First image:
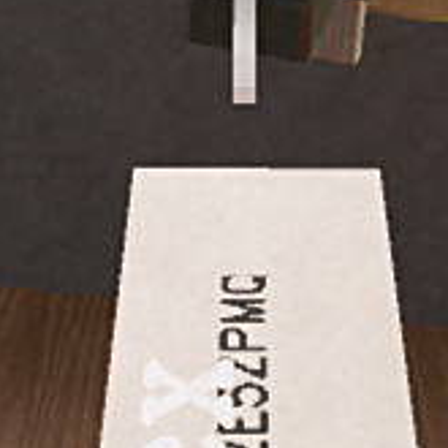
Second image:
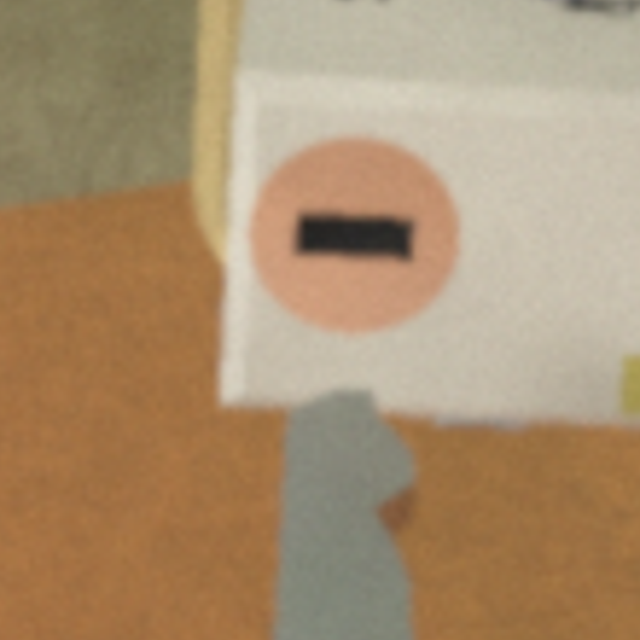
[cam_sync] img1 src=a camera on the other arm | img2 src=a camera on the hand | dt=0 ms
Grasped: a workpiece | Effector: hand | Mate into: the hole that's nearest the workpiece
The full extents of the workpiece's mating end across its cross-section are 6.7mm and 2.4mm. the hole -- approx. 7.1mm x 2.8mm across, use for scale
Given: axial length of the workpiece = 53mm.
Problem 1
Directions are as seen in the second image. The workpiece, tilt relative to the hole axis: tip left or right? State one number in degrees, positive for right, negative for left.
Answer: 0

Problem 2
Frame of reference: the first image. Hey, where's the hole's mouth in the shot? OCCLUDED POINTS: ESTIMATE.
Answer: (241, 227)

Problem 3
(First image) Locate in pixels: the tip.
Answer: (244, 95)

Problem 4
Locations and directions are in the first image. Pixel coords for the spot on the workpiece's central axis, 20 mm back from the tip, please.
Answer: (245, 6)

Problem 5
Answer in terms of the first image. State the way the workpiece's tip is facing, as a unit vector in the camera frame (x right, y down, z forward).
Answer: [0.04, 0.55, -0.83]

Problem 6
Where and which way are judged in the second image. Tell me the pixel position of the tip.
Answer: (351, 410)

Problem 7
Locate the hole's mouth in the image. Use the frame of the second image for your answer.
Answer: (354, 235)

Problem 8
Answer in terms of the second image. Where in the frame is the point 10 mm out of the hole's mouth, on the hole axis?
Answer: (353, 304)

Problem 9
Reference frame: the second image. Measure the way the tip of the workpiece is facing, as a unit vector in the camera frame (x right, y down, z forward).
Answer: [-0.01, -0.31, 0.95]

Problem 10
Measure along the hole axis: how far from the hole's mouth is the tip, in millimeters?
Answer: 23 mm

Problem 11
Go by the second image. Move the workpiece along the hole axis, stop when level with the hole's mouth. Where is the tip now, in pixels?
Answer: (354, 238)

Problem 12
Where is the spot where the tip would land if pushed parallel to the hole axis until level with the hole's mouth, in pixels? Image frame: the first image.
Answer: (243, 227)
